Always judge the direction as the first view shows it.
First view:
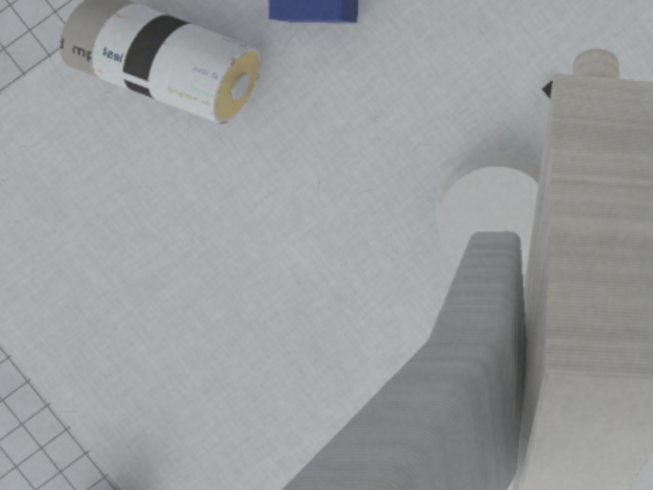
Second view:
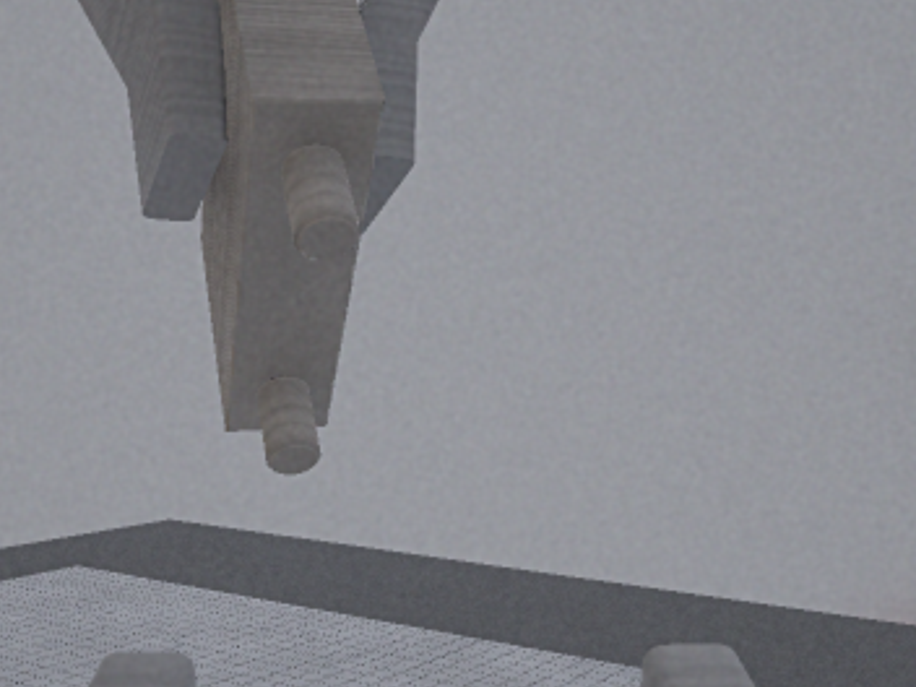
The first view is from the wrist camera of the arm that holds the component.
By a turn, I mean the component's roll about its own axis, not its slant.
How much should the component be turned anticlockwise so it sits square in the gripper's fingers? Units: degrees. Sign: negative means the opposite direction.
8
